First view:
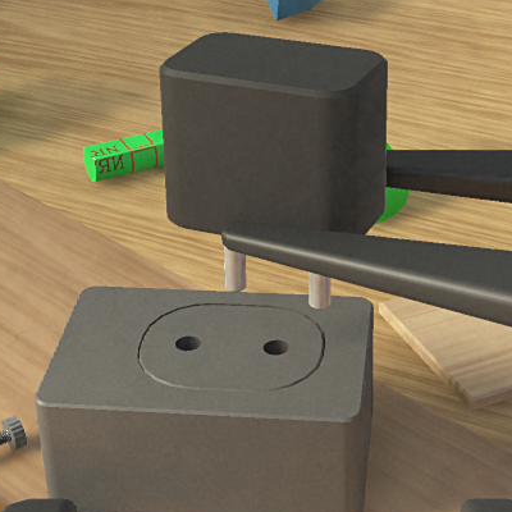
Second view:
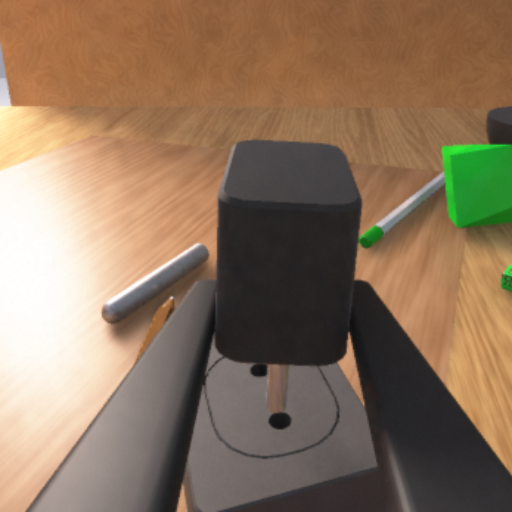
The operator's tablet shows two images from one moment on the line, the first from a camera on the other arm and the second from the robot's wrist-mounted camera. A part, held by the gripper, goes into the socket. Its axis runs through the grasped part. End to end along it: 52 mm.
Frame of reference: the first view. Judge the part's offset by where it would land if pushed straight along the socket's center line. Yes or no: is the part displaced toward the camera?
Yes

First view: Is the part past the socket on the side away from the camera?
No

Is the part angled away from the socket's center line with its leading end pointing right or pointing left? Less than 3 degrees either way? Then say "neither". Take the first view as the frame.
neither

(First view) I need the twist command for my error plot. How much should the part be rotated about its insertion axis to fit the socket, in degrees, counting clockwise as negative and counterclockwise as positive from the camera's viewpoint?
17°

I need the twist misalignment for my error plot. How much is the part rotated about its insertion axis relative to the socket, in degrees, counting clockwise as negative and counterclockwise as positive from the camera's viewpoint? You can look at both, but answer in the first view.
-17°

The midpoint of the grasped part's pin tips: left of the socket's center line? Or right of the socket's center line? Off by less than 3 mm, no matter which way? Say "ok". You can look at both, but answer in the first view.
Right

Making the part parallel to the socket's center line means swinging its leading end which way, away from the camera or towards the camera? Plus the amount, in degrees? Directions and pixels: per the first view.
Away, 4 degrees
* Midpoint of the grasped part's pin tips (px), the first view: (277, 296)
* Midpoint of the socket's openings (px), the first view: (231, 345)
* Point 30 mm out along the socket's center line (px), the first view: (225, 224)
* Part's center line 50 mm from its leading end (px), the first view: (273, 69)
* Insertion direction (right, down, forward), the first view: [0.03, 0.88, 0.48]
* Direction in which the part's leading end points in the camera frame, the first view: [0.02, 0.91, 0.42]
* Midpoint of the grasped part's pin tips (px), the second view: (276, 377)
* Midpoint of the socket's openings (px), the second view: (269, 393)
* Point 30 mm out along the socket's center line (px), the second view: (266, 292)
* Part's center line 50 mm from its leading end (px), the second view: (289, 175)
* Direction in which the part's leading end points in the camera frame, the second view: [-0.06, 0.95, 0.30]
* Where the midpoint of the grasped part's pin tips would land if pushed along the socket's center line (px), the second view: (277, 423)
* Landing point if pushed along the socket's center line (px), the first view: (279, 350)

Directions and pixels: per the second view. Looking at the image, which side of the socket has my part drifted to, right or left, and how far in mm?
Right, 1.8 mm

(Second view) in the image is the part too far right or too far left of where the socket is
too far right

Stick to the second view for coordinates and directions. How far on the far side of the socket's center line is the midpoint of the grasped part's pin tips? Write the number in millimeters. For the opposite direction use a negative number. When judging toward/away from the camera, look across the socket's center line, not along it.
-10.2

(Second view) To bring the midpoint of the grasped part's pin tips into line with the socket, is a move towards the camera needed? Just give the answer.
No
